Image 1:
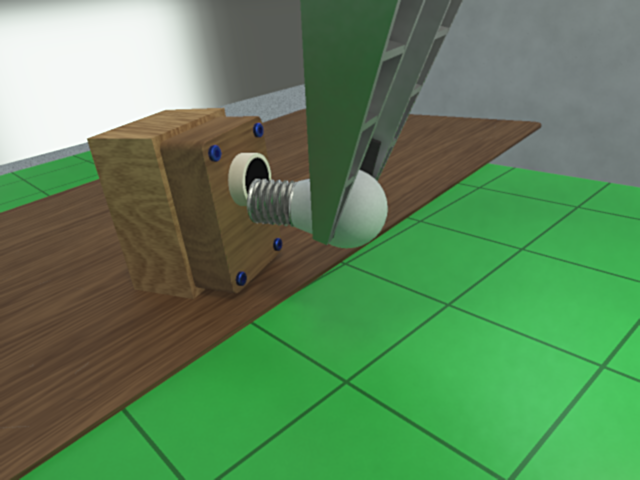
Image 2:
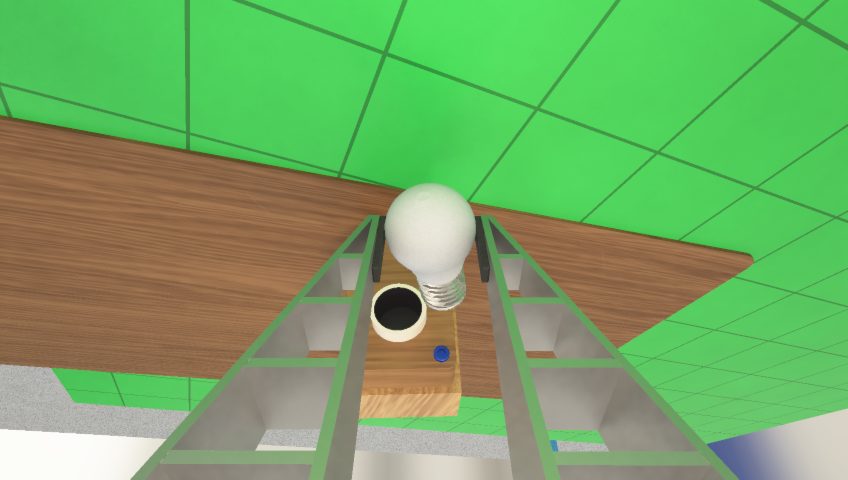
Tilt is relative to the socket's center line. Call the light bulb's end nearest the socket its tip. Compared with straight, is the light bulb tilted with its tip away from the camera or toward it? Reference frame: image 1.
It's tilted with its tip toward the camera.
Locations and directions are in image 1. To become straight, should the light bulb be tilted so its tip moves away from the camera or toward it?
It should be tilted so its tip moves away from the camera.
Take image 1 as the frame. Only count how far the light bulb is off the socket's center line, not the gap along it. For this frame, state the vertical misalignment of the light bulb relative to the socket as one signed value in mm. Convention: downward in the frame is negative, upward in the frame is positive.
-8 mm
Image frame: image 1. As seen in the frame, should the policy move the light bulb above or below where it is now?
Above
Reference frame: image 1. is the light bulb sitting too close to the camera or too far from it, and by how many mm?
too close to the camera, 15 mm
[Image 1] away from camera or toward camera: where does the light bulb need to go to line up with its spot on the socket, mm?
away from camera, 15 mm
